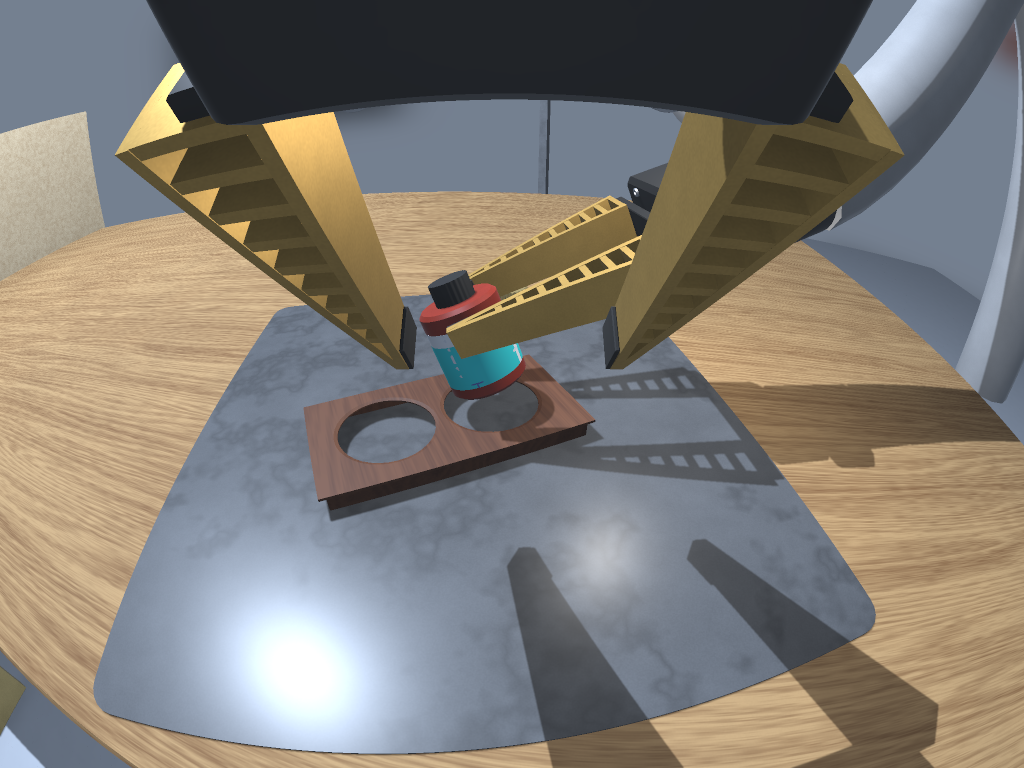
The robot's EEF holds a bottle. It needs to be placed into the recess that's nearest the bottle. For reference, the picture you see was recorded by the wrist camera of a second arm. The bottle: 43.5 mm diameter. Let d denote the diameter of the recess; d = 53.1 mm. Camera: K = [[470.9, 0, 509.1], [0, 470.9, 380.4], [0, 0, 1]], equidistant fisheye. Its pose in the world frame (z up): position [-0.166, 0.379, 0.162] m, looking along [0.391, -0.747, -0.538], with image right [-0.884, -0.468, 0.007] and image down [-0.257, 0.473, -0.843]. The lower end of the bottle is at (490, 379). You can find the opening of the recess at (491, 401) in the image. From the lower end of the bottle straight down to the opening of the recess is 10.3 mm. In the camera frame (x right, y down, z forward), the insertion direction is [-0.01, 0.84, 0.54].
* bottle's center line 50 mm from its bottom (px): (455, 298)
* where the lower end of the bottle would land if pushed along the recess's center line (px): (490, 395)
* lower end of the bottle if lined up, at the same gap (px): (490, 385)

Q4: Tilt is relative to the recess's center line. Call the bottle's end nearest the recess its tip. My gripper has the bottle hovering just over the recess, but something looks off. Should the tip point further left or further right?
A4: Further left.

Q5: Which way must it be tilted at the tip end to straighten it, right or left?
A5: left

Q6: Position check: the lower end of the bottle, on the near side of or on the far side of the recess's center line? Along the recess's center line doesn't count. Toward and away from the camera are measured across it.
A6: far side

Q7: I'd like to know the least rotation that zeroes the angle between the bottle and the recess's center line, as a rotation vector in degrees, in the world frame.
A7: [4, -21, 0]

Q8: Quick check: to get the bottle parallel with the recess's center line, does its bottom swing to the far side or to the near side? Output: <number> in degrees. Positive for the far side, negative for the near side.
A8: 7

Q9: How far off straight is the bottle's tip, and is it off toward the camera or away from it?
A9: 7°, toward the camera

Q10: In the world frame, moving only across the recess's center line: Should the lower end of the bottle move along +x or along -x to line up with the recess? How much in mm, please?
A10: -x, 3.2 mm

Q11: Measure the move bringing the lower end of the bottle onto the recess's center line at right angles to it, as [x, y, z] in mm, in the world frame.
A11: [-3.2, 5.0, 0.0]
